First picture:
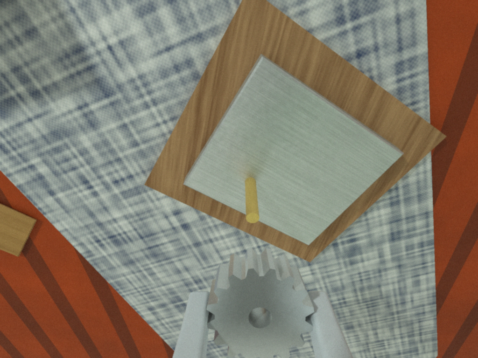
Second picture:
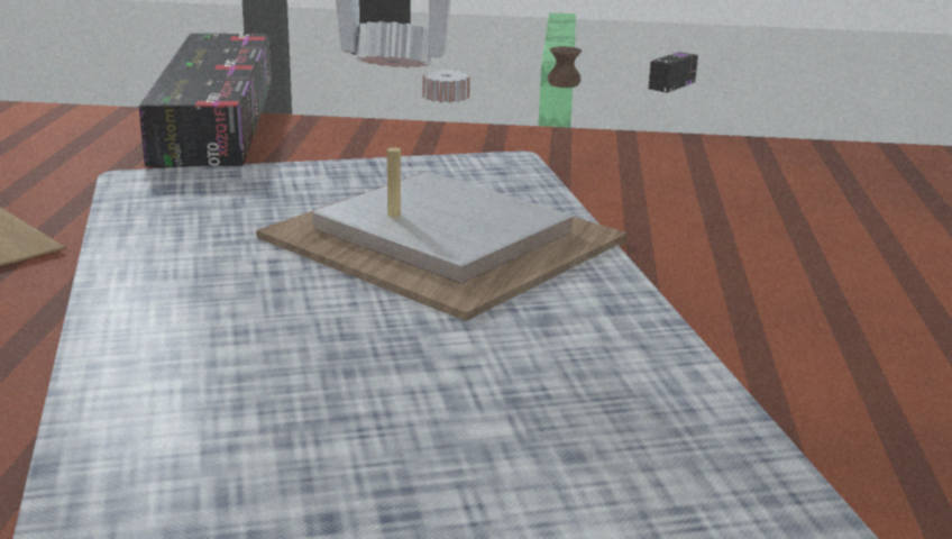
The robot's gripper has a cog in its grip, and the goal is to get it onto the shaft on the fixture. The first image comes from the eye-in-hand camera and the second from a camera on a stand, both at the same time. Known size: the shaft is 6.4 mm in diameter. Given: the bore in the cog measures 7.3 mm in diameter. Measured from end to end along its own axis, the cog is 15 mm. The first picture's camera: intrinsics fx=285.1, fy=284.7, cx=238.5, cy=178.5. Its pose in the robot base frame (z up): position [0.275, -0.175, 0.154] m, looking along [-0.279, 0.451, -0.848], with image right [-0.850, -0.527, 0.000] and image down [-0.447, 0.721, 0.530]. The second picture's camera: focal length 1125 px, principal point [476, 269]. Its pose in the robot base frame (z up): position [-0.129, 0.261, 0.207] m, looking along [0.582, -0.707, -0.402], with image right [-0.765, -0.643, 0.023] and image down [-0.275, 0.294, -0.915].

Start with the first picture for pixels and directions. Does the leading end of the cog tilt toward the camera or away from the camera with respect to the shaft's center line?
away

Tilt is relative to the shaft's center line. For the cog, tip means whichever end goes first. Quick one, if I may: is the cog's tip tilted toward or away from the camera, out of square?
Away

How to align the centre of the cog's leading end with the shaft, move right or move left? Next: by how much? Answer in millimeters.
0.1 mm left
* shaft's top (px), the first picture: [252, 218]
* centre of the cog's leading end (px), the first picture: [257, 291]
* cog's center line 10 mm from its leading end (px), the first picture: [259, 308]
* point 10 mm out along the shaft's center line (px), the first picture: [253, 232]
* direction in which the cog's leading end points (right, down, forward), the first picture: [0.01, -0.18, 0.98]
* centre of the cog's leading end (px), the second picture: [393, 62]
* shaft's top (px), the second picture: [393, 149]
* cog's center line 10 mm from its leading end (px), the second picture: [394, 39]
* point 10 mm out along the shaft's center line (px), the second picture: [393, 128]
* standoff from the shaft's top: 41.3 mm
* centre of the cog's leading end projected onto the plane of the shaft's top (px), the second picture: [393, 149]
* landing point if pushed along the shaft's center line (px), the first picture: [252, 217]
